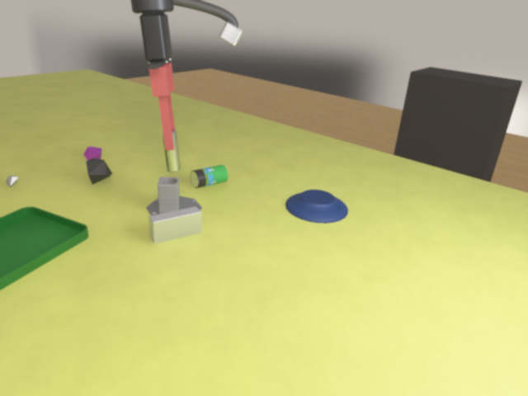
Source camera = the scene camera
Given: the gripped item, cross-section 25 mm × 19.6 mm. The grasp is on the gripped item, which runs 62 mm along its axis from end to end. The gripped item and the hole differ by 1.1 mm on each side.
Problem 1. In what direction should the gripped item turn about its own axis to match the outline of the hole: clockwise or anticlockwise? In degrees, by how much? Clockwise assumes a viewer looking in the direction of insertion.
Hard to tell from this view: probably between 13° clockwise and 16° anticlockwise. I'd look again from closer, or from another side.
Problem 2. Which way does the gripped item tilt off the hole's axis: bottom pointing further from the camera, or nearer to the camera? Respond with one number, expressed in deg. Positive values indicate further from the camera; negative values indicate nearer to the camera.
-4
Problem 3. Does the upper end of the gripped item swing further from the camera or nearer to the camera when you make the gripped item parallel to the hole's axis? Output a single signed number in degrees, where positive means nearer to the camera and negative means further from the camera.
4
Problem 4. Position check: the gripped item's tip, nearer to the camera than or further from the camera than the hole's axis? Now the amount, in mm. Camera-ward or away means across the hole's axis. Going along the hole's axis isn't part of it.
Can't tell exactly from this view: somewhere between 2.0 mm further and 19.0 mm further. I'd look again from closer, or from another side.
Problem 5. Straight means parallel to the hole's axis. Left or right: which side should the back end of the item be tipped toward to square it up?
Right
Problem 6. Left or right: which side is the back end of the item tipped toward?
Left
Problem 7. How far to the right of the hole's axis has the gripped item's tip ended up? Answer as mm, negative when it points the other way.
7.5
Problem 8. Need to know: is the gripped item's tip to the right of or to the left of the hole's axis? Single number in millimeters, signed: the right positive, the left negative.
7.5
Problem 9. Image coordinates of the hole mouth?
[168, 180]
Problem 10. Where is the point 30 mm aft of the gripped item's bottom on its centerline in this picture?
[170, 151]
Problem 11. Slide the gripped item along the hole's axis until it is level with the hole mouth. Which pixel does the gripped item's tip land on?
[173, 178]
